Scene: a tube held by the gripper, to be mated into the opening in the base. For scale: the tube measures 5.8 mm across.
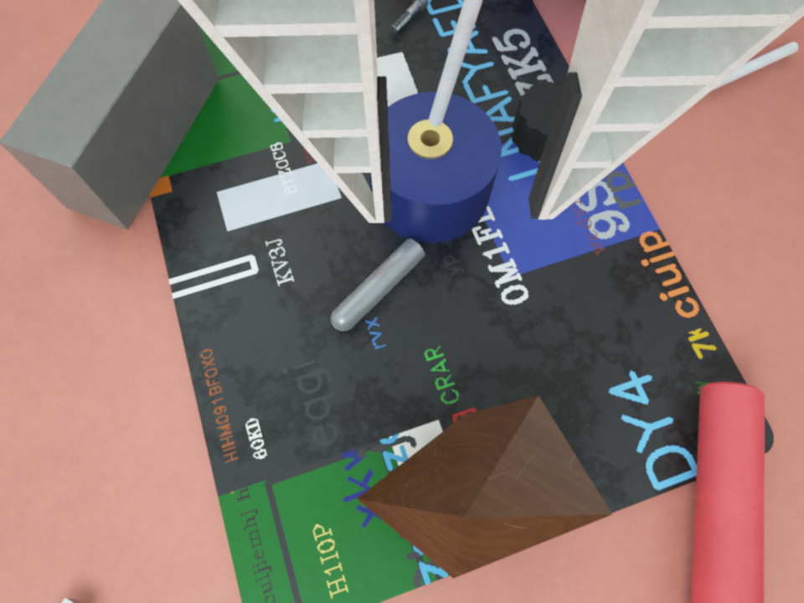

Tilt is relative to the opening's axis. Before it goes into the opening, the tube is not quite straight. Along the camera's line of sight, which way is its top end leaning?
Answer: Away from the camera
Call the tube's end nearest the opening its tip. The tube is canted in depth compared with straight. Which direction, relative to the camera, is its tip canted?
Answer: Toward the camera
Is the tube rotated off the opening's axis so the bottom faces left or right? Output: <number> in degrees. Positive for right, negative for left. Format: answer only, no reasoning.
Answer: -8
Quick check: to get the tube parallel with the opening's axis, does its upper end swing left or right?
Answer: Left
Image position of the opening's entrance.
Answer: (430, 138)
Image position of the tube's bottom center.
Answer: (435, 120)
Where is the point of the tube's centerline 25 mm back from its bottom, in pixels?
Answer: (449, 77)
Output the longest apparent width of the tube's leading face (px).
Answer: 14 px
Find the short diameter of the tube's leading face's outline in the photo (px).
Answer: 11 px
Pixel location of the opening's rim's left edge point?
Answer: (420, 137)
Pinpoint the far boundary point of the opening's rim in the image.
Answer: (431, 129)
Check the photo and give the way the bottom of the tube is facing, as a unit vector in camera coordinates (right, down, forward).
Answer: [-0.16, 0.38, 0.91]
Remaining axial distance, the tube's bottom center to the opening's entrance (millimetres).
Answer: 11.3 mm
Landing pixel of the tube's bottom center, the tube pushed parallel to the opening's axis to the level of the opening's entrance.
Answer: (433, 136)
